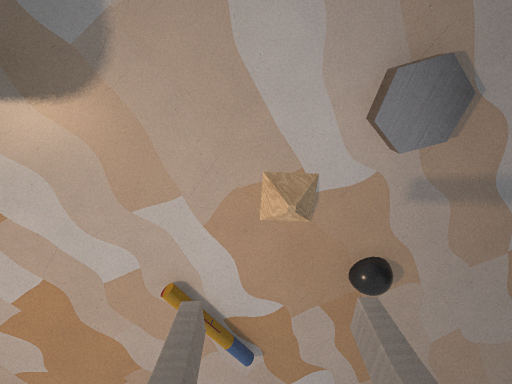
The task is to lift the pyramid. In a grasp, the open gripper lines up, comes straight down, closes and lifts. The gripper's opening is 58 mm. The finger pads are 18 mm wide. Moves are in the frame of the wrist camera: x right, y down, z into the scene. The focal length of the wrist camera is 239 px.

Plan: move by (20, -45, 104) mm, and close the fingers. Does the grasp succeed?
No.

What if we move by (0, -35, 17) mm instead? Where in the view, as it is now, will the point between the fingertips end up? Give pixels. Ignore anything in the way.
(275, 220)

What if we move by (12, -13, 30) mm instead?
(296, 259)
